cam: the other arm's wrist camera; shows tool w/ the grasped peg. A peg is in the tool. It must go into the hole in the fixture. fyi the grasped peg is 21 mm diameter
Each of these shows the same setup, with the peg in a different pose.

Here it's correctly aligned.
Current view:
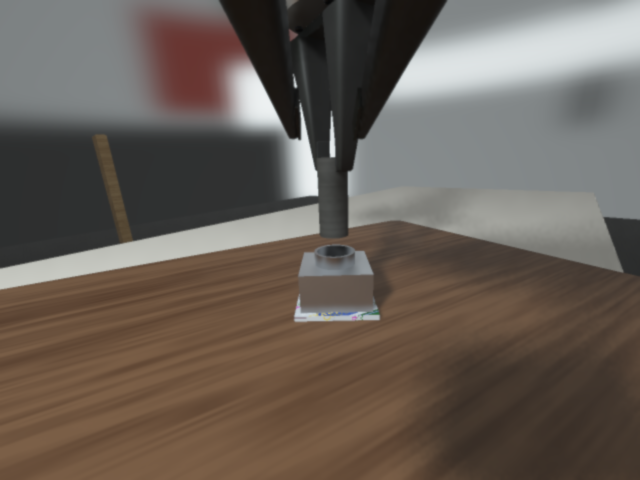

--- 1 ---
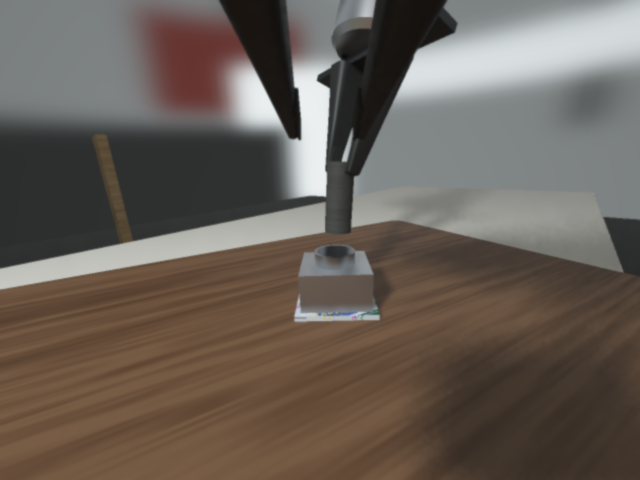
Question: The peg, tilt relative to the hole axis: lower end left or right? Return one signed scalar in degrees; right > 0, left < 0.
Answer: -3.8
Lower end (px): (337, 231)
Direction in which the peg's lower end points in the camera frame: [-0.03, 0.96, 0.28]

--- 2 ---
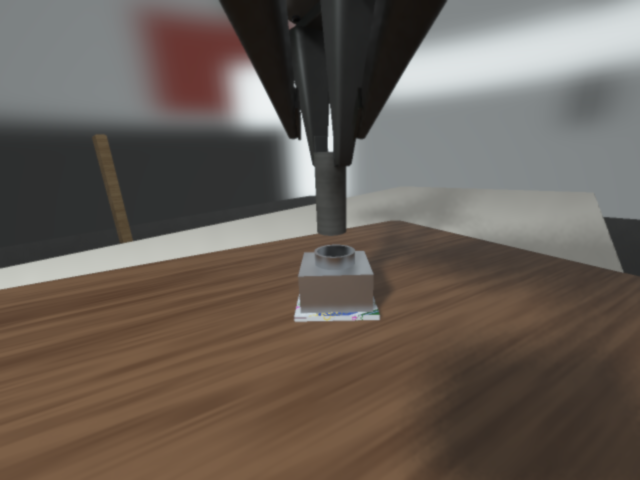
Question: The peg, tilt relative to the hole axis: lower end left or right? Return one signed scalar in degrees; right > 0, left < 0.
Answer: -0.2
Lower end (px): (331, 231)
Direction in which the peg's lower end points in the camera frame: [0.04, 0.94, 0.34]
